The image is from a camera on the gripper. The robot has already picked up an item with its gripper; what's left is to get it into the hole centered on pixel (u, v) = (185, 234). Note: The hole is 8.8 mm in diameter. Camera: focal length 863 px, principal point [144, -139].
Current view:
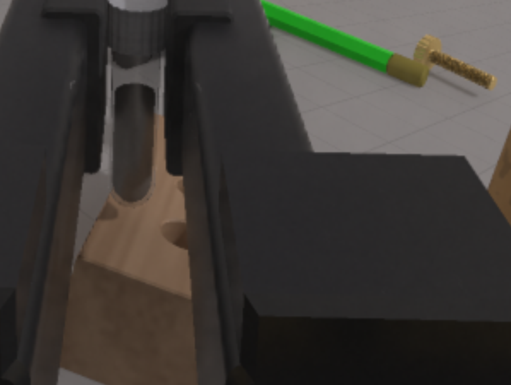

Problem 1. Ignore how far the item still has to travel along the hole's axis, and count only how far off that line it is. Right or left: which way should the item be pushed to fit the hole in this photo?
It should be pushed to the right.
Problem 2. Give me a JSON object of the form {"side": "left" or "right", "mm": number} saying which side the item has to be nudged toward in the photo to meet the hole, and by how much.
{"side": "right", "mm": 10}
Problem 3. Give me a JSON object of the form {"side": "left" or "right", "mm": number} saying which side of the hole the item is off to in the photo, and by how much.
{"side": "left", "mm": 10}
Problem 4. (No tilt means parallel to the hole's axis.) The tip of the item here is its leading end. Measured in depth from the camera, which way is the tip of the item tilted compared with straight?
Away from the camera
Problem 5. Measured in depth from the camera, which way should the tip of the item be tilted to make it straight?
Toward the camera
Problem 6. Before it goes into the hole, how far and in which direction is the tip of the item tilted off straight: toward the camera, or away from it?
7° away from the camera
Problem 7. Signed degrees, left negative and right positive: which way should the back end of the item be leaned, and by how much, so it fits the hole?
+11°
